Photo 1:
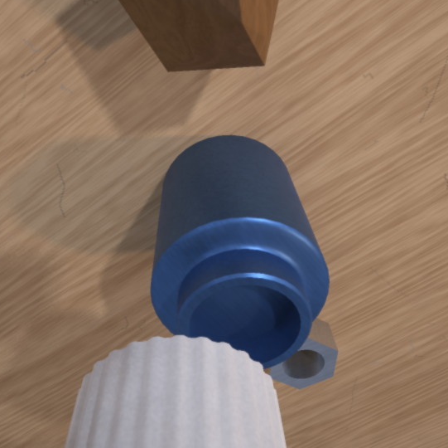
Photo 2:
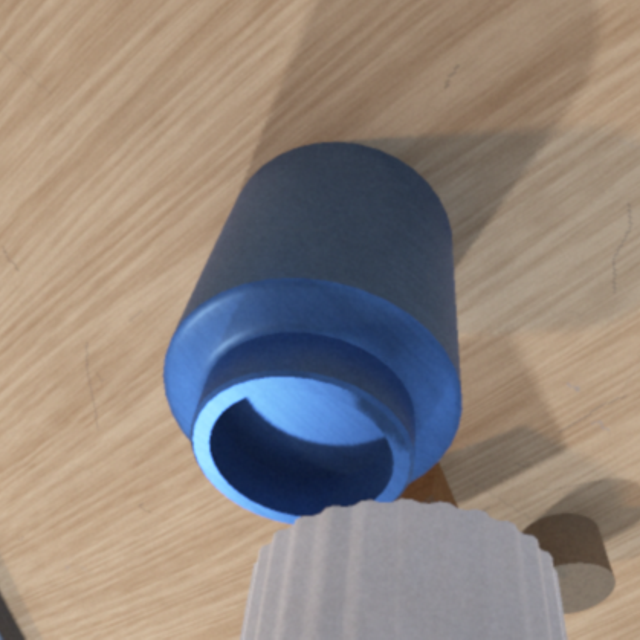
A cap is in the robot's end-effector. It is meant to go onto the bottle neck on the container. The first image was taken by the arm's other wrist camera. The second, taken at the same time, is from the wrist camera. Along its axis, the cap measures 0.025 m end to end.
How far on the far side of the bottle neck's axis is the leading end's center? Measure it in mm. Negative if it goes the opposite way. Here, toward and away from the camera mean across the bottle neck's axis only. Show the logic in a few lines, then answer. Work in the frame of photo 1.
Photo 1: leading end at (178, 405), bottle neck at (244, 328)
Photo 2: leading end at (405, 593), bottle neck at (300, 459)
Let g be the gap along the axis, d the offset away from photo 1's camera, and s the offset to the right in photo 1
s ≈ -18.0 mm
In photo 1 it looks 14.7 mm out along the axis: 0.75 g + 0.66 d + 0.06 s = 14.7
In photo 2 it looks 17.8 mm out along the axis: 0.74 g - 0.65 d + 0.19 s = 17.8
Solving: g = 24.9 mm, d = -4.3 mm
Answer: -4.3
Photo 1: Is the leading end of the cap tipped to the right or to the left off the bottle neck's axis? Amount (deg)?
0°
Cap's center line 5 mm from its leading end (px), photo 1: (177, 428)
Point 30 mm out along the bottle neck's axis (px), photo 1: (259, 436)
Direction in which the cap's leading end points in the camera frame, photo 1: [-0.03, -0.43, 0.90]
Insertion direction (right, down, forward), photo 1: [-0.03, -0.43, 0.90]
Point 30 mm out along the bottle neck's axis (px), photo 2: (276, 605)
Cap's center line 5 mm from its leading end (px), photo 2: (404, 620)
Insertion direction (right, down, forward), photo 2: [-0.03, -0.43, 0.90]
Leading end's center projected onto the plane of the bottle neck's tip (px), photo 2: (407, 474)
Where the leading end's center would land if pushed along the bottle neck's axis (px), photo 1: (180, 320)
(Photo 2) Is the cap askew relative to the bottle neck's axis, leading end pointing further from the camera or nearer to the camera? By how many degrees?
0°
